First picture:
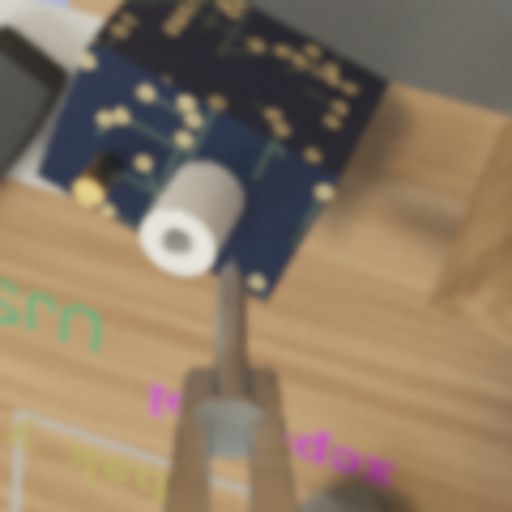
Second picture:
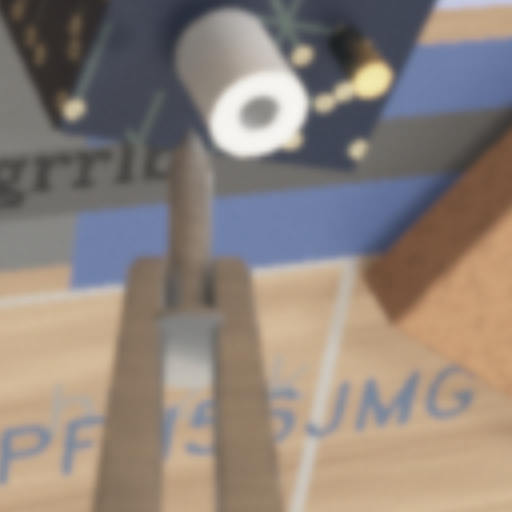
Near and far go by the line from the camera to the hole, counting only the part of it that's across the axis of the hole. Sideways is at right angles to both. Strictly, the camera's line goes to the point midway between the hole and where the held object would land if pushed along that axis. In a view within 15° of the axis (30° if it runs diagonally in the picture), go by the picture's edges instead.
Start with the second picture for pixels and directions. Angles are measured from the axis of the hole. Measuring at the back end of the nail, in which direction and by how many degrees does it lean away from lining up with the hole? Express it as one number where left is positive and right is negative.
+17°
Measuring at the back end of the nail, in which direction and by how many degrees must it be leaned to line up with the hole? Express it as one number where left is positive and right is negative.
-17°
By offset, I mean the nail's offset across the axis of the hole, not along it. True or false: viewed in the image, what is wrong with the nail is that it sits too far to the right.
False
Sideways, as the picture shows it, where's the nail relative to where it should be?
Too far left
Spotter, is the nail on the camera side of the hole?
Yes
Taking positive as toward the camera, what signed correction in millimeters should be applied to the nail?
-3.4 mm
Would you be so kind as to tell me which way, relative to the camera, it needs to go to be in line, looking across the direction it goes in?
Away from the camera
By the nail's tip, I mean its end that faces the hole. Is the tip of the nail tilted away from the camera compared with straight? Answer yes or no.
yes
